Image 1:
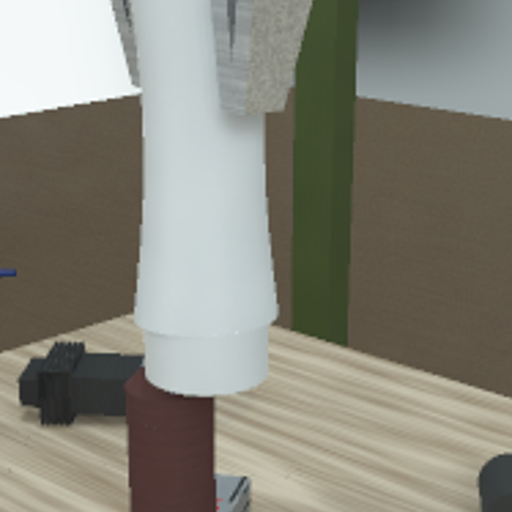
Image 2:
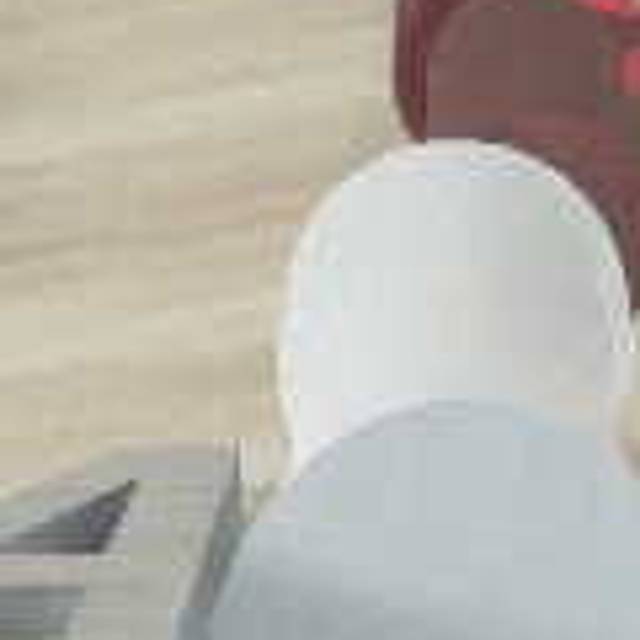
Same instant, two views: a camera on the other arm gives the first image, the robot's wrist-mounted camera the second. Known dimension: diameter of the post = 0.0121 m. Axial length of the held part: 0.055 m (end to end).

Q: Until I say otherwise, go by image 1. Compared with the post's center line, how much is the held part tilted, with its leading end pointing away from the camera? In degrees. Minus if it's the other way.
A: 0.6
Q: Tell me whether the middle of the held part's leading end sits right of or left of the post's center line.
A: right
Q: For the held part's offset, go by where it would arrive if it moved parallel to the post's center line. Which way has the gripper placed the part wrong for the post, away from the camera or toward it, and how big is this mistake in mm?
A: Toward the camera, 2.2 mm.
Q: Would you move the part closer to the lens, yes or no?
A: No
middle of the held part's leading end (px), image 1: (206, 374)
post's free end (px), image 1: (169, 370)
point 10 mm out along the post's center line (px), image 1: (167, 298)
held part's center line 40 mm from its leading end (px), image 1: (203, 59)
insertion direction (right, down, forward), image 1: [0.01, 0.89, 0.46]
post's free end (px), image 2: (549, 241)
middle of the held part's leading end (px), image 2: (455, 305)
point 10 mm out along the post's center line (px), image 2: (556, 287)
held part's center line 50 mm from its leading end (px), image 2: (448, 629)
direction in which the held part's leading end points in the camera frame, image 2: [-0.03, -0.17, 0.99]
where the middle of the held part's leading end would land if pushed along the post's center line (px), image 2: (455, 304)
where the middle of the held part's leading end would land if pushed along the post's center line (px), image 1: (206, 375)
